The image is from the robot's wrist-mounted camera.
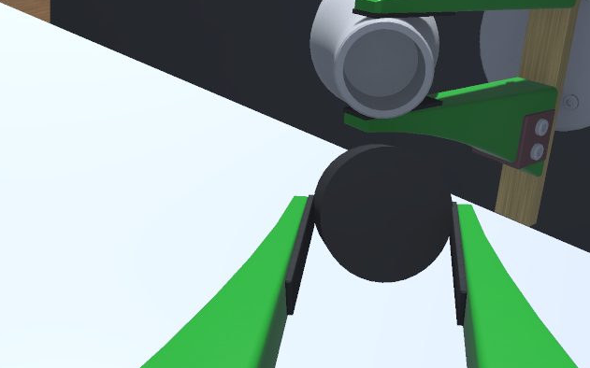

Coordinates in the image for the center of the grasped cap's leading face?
(374, 205)
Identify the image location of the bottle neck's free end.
(384, 70)
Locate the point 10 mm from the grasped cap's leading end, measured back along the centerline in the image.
(384, 212)
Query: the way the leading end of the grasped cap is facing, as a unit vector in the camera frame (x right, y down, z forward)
[-0.18, -0.01, 0.98]
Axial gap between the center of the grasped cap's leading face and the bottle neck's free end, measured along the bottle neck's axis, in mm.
Can't tell exactly when looking along the axis: roughly 0 to 10 mm. A look from the side would settle it.
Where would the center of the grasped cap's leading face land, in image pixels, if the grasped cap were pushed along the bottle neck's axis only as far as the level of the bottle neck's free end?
(373, 197)
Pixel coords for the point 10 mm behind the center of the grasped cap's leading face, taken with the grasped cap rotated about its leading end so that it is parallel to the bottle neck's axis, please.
(377, 224)
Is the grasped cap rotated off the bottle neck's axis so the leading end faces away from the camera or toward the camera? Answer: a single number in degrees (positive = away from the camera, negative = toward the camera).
+12.7
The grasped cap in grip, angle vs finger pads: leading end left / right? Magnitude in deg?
Left, 14.1 deg
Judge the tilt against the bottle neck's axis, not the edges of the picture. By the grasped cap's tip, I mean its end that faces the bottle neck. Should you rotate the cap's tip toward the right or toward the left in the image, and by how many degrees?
Toward the right, 11.6°
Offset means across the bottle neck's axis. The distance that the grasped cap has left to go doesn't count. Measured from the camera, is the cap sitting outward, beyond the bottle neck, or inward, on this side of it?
Outward
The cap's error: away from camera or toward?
Away from the camera.
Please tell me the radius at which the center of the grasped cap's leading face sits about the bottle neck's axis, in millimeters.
29.9 mm
